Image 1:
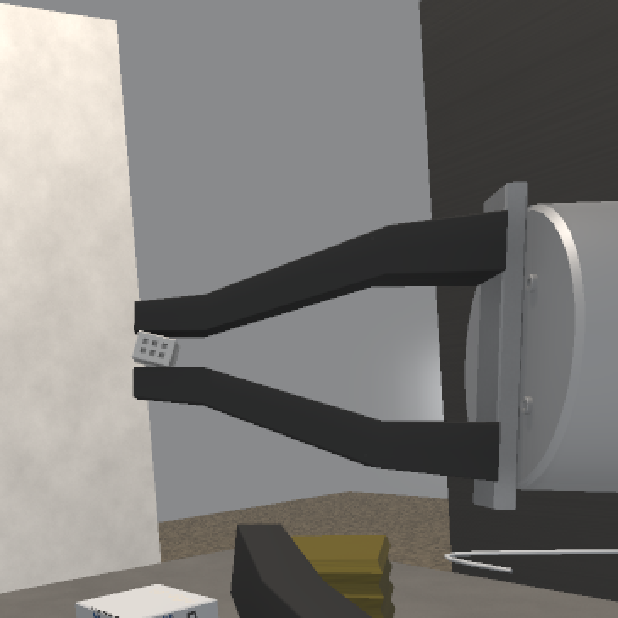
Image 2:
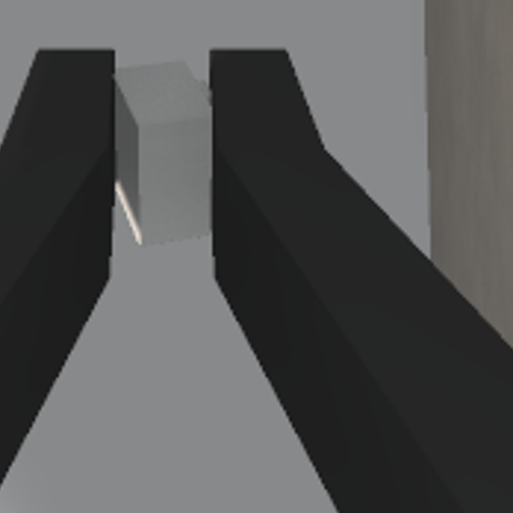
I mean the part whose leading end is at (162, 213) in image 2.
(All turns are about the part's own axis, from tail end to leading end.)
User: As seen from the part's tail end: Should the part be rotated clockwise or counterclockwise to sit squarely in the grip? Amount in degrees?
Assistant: clockwise, 15°
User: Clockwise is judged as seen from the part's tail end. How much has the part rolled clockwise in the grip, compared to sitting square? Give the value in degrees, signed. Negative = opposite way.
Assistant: -15
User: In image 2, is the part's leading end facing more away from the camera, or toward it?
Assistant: away
